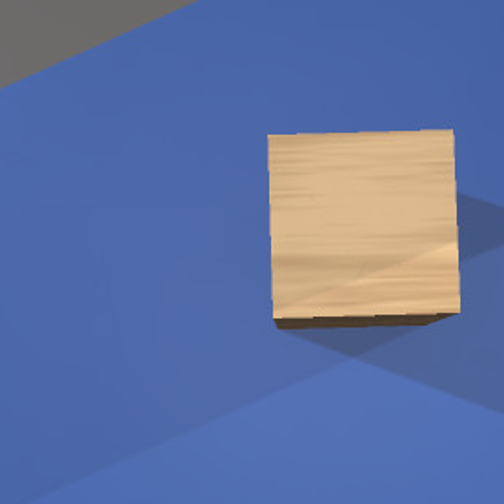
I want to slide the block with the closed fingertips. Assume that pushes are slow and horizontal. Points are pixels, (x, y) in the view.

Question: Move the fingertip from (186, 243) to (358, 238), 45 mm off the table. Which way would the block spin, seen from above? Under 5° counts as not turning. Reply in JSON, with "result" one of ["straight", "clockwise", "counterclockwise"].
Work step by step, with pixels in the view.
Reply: In the view, it goes mostly right.
The center of mass is at (355, 240).
The push's line passes through the center of mass.
Pushing right, through the center of mass, slides it with almost no turn.
Answer: {"result": "straight"}
